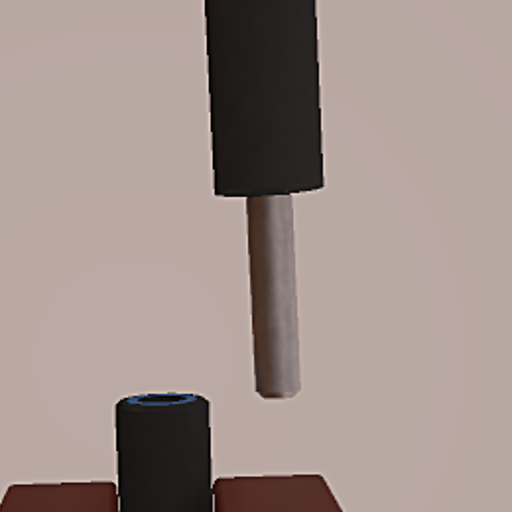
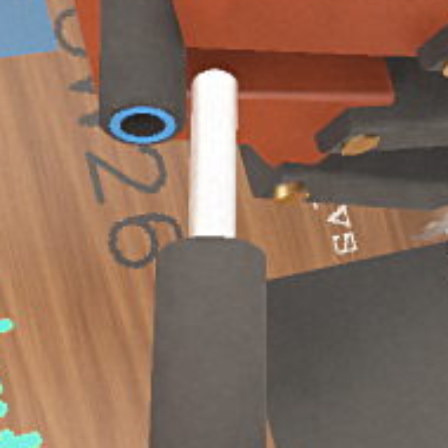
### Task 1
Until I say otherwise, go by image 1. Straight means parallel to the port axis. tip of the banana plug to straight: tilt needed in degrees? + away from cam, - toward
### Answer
+2°

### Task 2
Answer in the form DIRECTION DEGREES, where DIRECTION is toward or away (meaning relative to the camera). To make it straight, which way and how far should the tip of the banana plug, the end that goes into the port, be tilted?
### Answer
away 2

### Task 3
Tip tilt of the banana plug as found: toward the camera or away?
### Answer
As found, the tip is tilted 2° toward the camera.

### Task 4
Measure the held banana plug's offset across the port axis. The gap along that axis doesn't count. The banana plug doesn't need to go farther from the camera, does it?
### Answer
Yes, it does.

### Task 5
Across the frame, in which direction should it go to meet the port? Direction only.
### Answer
left
